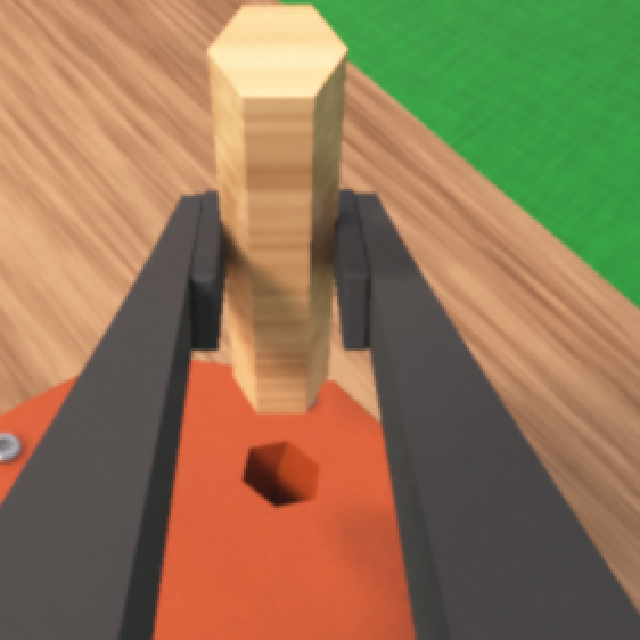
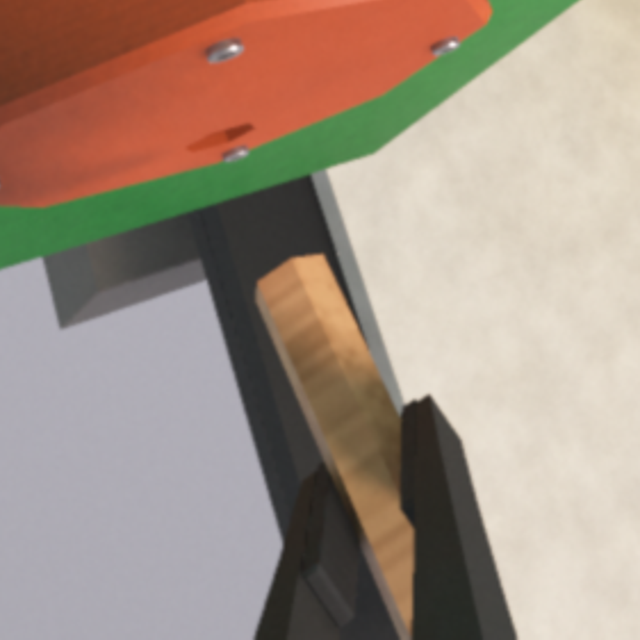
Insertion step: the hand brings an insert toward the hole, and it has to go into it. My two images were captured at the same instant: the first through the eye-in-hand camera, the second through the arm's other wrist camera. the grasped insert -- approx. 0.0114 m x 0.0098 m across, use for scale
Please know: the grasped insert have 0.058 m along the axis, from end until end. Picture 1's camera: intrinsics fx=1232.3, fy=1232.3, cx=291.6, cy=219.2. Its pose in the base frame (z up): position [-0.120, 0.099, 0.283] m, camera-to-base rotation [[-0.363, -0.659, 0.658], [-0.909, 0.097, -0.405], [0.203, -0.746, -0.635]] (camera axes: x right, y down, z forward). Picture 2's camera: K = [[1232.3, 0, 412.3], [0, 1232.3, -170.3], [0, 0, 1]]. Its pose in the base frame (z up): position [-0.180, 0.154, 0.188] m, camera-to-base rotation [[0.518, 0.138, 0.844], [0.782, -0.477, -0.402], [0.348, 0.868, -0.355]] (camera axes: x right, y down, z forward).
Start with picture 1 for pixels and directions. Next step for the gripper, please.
Swing the insert's back end 7° right and 18° away from the camera, pivoting on its tip. Roll it 19° counterclockwise, as seen from its back end. Shift the insert 3.7 mm right and 4.3 mm away from the camera. Then slide it straight in.
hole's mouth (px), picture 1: (281, 473)
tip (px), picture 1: (281, 376)
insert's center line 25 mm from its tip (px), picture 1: (280, 265)
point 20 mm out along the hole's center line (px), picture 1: (313, 373)
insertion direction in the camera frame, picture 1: [-0.20, 0.75, 0.63]
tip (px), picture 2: (289, 277)
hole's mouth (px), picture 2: (220, 137)
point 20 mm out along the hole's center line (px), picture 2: (261, 271)
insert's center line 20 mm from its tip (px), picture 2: (350, 412)
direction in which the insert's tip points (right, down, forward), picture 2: [-0.46, -0.66, 0.59]
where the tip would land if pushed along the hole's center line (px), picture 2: (241, 124)
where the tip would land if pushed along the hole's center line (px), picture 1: (247, 489)

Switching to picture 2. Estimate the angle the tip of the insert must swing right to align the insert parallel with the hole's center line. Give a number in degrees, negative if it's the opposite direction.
6

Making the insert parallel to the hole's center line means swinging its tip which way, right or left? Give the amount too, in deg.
6° right
